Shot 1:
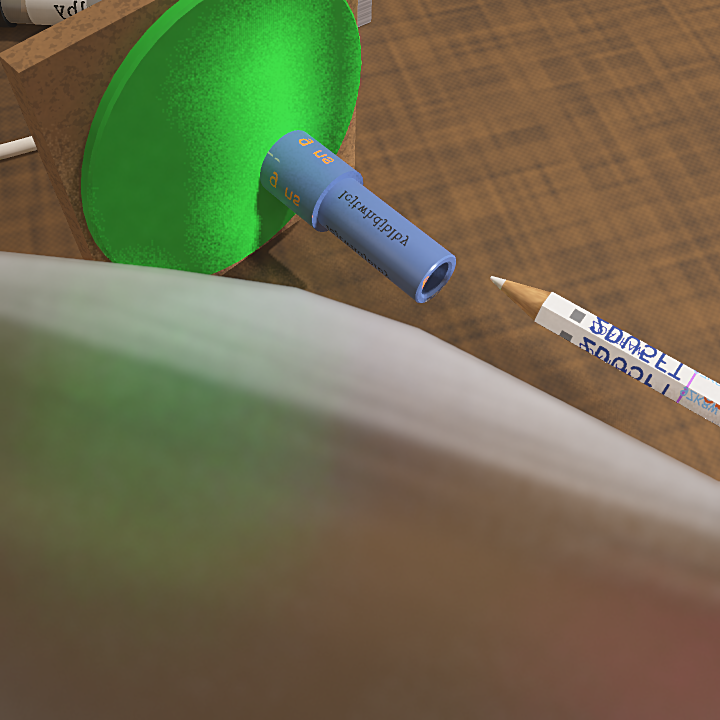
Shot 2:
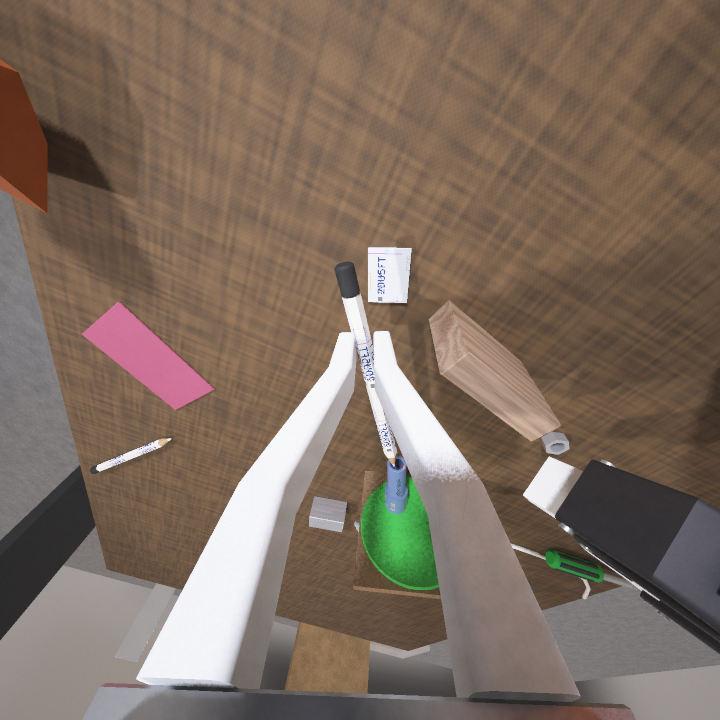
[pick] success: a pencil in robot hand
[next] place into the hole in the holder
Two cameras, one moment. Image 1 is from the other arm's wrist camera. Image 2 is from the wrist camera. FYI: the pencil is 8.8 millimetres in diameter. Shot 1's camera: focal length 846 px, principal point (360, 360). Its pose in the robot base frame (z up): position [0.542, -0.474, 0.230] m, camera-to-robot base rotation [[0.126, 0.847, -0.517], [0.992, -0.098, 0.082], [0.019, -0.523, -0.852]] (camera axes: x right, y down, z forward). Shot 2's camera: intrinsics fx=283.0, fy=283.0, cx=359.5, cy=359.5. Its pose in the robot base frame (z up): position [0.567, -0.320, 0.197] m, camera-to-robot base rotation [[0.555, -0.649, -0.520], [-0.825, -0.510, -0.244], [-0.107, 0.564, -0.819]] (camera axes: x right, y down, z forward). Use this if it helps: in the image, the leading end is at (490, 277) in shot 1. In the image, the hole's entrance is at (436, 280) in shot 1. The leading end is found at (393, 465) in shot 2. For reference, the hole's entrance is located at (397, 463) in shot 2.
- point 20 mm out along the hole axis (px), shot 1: (498, 328)
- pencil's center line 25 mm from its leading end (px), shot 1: (586, 331)
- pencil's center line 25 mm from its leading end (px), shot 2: (388, 442)
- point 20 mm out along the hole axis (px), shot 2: (397, 446)
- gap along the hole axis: 13.3 mm
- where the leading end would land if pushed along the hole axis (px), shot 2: (393, 477)
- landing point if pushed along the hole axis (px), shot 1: (448, 245)
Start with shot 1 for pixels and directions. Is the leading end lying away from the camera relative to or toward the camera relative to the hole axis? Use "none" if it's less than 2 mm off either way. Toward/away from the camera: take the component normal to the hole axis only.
toward
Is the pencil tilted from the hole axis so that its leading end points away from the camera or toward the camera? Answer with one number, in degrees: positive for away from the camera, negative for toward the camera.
-5
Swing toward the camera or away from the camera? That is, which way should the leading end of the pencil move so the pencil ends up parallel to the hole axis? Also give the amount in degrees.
5 degrees away
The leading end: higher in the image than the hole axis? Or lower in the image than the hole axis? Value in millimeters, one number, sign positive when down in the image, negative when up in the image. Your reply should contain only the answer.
-8.3
